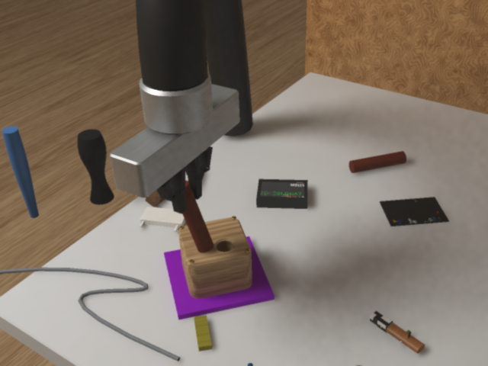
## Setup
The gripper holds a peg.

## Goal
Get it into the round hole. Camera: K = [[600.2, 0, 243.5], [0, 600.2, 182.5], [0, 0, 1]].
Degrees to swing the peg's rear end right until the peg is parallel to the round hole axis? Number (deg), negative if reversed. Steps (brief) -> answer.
Tip at [205, 247]
50 mm back along its center line: [191, 211]
If it were straight, that would be at [202, 211]
The difference has a component of 11.7 px left
At about 0.94 px/mm, that's 11.7 / 0.94 = 12.4 mm
Its rear end leans asin(12.4 / 50) = 14° that way, so its tip points right
=> 14
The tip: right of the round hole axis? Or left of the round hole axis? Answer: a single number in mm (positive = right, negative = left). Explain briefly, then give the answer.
Tip at [205, 247], round hole at [224, 245]
Gap along the axis ≈ 2.6 mm
Pushed straight in, it lands at [205, 249]
Its miss has a component of 19.0 px left
Scale that way ≈ 0.89 px/mm
Offset = 19.0 / 0.89 = 21.3 mm
=> -21.3
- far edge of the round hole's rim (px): [224, 239]
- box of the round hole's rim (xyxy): [216, 239, 233, 250]
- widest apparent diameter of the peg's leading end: 17 px
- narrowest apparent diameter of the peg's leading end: 10 px
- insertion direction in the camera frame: [0.03, 0.82, 0.56]
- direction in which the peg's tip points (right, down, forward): [0.28, 0.82, 0.50]
